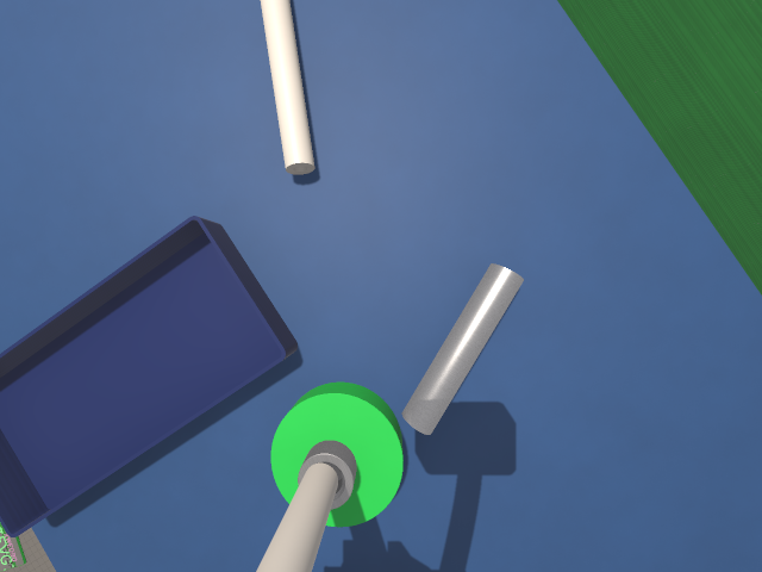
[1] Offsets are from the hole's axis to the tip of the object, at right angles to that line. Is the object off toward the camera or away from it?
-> toward
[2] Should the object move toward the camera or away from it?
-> away
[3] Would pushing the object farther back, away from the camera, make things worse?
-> No
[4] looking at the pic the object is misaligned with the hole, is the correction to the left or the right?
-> to the right
